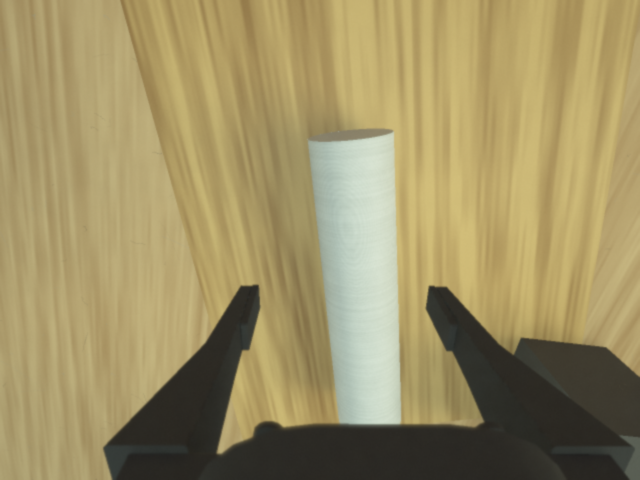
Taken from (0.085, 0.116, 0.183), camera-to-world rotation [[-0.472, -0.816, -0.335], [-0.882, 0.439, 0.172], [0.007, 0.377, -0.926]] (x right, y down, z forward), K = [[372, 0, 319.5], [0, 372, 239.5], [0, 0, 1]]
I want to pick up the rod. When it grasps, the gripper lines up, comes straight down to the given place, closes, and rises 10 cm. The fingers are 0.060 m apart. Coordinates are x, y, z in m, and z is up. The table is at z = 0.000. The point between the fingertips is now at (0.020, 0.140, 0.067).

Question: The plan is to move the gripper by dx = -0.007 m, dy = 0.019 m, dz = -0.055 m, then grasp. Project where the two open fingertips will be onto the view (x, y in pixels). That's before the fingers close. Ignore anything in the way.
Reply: (251, 266) and (368, 267)

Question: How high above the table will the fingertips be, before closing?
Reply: 0.012 m

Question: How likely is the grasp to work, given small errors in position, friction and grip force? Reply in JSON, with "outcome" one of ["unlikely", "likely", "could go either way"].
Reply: {"outcome": "unlikely"}

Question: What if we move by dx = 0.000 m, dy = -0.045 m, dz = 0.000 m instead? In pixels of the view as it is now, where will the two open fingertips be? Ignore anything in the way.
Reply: (372, 241) and (549, 242)

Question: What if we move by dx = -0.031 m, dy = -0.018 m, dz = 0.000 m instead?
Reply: (344, 338) and (502, 339)

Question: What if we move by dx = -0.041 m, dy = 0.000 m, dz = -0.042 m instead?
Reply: (314, 314) and (434, 315)

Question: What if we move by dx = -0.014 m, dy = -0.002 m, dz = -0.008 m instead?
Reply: (287, 311) and (440, 312)

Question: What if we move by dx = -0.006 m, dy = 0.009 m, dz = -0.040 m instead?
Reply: (262, 270) and (390, 271)

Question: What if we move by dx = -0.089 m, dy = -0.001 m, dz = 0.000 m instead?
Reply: (368, 449) and (505, 449)

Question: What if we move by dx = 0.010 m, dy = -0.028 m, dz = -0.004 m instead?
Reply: (315, 234) and (487, 236)
